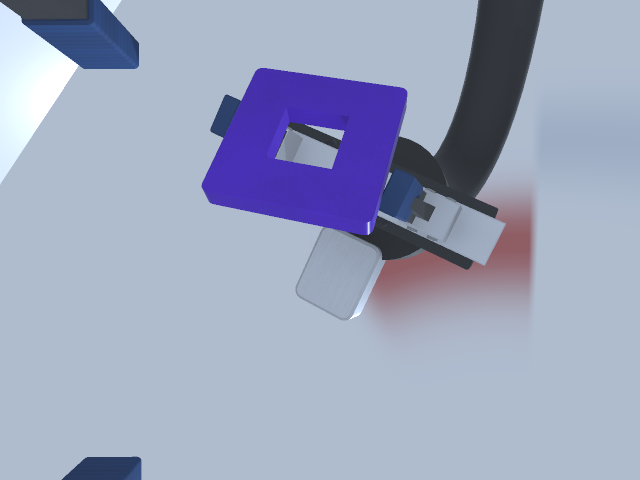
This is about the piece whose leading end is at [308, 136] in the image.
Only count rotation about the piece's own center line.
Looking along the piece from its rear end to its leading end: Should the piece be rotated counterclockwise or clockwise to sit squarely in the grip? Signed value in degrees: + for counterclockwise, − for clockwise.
+15.0
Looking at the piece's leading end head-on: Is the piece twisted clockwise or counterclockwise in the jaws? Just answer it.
counterclockwise
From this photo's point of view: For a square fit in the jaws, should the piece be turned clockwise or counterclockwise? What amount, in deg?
clockwise, 15.0°
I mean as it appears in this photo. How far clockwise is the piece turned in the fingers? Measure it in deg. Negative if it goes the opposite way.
-15.0
